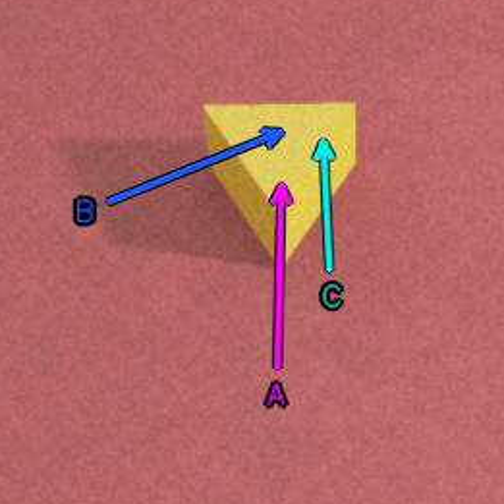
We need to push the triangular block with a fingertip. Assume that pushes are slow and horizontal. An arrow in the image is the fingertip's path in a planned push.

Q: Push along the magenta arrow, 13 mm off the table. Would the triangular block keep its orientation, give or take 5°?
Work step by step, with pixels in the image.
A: The push goes from (277, 366) to (281, 186).
In the image, it goes mostly up.
The center of mass is at (280, 168). Projected to the push's height, it's at (279, 161).
The push's line passes through the center of mass.
Pushing up, through the center of mass, slides it with almost no turn.
Answer: Yes
